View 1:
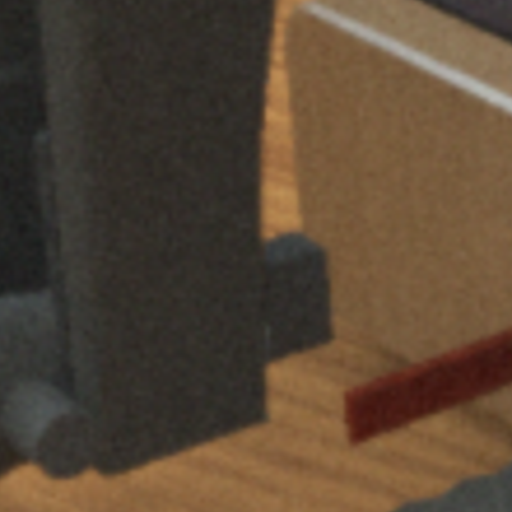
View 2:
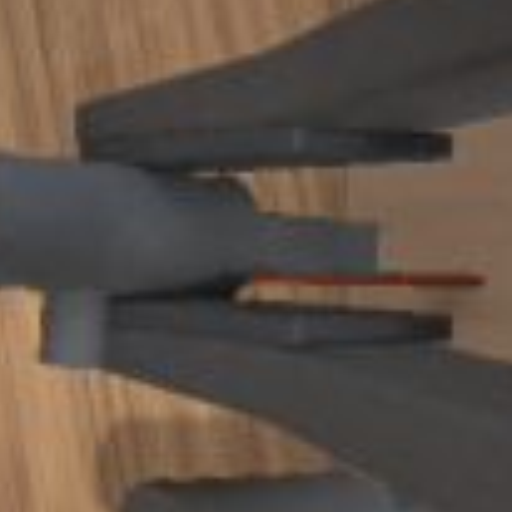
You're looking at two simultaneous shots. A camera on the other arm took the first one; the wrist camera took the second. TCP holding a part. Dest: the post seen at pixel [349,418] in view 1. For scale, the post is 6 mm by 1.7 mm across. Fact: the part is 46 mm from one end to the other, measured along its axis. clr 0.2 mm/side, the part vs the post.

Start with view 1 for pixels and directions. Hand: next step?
Move the part 0.0130 m down in the image and 0.0039 m farther from the camera. Then slide it straight on.
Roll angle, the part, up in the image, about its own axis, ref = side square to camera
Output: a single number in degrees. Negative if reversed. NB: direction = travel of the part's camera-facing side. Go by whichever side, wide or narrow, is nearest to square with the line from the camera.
-29.1
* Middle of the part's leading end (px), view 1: [316, 285]
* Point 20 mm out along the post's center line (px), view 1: [172, 486]
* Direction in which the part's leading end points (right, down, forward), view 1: [0.83, -0.33, 0.46]
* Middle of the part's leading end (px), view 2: [344, 249]
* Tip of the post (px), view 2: [262, 275]
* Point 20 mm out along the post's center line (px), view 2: [118, 271]
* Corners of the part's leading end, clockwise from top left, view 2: [311, 222], [381, 222], [378, 277], [308, 273]
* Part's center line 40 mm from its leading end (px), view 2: [18, 222]
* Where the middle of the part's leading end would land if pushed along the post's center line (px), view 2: [346, 249]
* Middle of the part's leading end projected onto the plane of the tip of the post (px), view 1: [319, 284]
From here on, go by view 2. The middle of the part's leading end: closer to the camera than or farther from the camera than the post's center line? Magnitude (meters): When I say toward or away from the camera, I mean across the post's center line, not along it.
Closer, 0.0132 m
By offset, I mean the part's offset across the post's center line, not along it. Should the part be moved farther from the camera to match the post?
Yes
